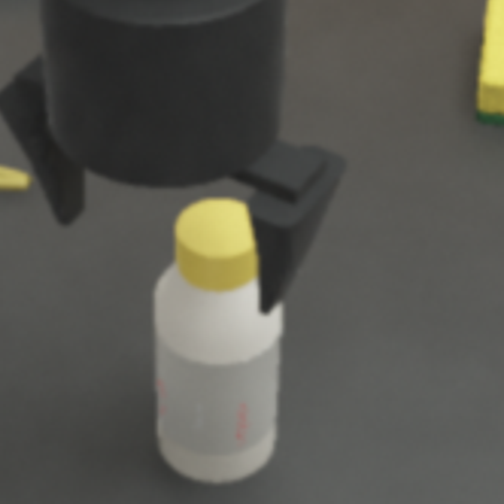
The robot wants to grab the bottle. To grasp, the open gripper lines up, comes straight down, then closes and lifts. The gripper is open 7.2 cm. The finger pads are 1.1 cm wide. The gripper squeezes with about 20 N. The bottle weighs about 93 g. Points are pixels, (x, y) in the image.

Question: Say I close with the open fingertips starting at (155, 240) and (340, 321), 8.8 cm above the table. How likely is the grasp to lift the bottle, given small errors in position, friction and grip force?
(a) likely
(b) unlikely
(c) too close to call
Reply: a
